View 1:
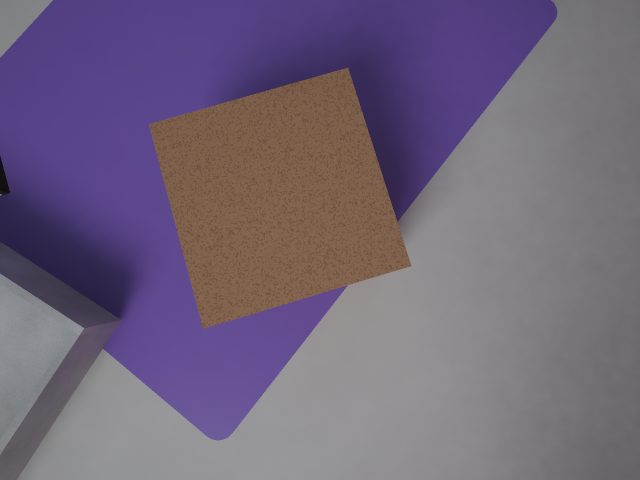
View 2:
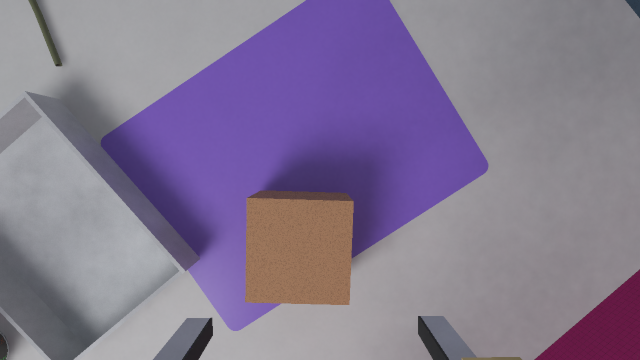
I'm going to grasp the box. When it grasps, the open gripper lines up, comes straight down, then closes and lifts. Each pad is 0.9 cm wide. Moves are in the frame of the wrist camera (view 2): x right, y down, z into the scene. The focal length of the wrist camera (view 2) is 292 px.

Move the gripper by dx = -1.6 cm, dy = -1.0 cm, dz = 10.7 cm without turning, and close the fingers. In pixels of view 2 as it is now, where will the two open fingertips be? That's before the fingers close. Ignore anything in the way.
[239, 253] and [359, 253]

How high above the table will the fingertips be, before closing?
5.6 cm

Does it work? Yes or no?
Yes

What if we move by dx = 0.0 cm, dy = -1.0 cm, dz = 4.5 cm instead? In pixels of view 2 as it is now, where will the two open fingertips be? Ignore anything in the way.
[238, 276] and [395, 275]

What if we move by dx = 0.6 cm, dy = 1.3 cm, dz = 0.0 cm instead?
[224, 352] and [429, 350]

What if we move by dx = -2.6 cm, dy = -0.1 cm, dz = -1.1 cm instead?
[149, 335] and [370, 333]
